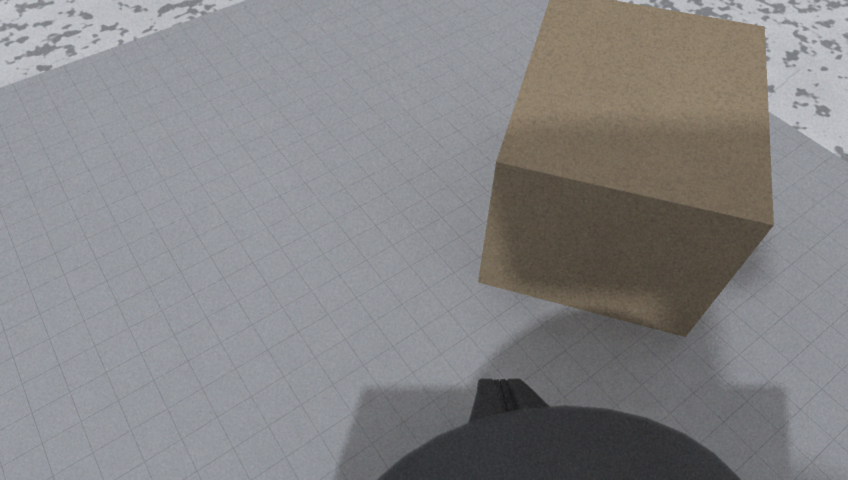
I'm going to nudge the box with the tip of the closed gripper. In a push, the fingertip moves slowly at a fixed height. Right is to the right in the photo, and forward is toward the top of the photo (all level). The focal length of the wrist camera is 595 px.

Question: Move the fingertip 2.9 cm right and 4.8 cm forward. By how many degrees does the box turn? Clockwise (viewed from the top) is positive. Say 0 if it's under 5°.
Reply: 0

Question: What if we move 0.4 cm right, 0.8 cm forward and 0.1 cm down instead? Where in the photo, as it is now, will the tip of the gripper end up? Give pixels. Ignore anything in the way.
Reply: [512, 363]
